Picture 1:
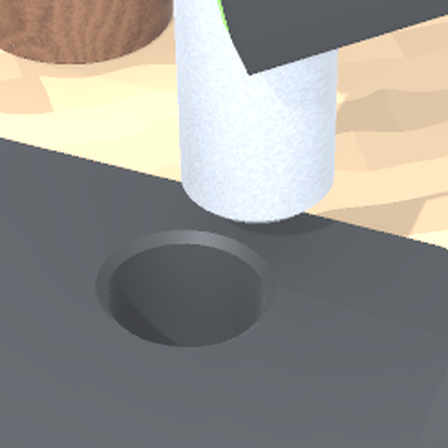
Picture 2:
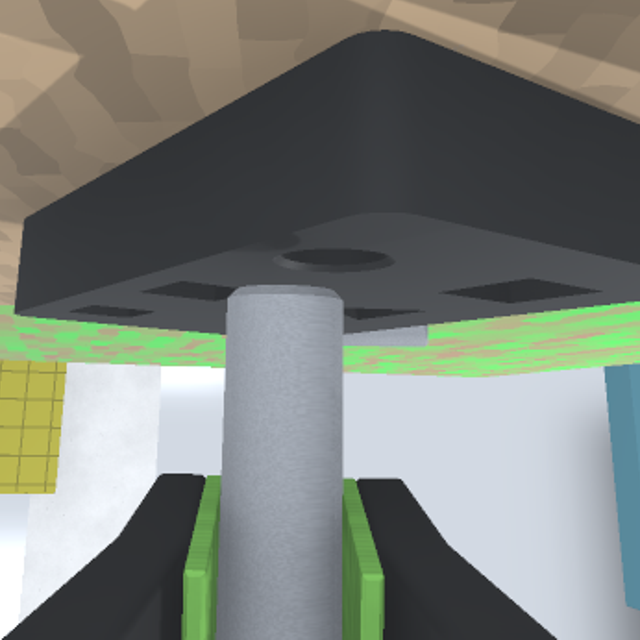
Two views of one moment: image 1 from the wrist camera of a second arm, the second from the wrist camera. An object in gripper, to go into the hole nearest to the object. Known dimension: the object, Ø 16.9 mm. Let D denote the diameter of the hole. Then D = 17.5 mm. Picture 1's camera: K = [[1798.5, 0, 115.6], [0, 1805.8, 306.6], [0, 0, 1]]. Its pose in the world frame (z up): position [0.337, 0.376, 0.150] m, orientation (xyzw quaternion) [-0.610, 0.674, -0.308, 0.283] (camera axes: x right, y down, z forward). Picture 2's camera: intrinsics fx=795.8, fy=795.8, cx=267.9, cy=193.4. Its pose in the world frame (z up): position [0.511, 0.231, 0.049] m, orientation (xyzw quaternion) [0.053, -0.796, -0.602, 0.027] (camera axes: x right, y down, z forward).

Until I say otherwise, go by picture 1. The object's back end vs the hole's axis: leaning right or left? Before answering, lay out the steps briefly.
Tip at (257, 183)
10 mm back along its center line: (256, 108)
If it were straight, that would be at (261, 108)
The difference has a component of 4.8 px left
At about 9.38 px/mm, that's 4.8 / 9.38 = 0.5 mm
Its back end leans asin(0.5 / 10) = 3° that way, so its tip points right
Final answer: Left
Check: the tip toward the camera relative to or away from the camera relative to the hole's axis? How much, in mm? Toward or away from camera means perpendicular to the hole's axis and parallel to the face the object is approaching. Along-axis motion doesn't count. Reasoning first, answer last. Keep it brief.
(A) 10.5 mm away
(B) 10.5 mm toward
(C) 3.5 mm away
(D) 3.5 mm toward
Picture 1: tip at (257, 183), hole at (185, 286)
Picture 2: tip at (285, 290), hole at (334, 261)
Let g be the gap along the axis, d the offset away from picture 1's camera, and s the offset to the right in picture 1
s ≈ 7.4 mm
In picture 1 it looks 11.5 mm out along the axis: 0.77 g + 0.64 d - 0.02 s = 11.5
In picture 2 it looks -7.1 mm across the axis (right is positive): -0.93 d + 0.36 s = -7.1
Solving: g = 6.4 mm, d = 10.5 mm
Final answer: A
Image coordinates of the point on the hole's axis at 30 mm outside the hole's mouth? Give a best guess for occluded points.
(191, 50)
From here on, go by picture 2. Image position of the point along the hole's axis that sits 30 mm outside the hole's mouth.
(334, 457)
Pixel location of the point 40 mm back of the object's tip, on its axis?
(279, 586)
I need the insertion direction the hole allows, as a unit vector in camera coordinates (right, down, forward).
[0.02, -0.96, 0.27]
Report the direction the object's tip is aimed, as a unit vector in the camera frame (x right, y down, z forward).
[0.02, -0.97, 0.22]
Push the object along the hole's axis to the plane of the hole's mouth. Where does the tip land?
(286, 247)
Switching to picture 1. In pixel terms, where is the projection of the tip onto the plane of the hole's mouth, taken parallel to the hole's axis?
(254, 229)
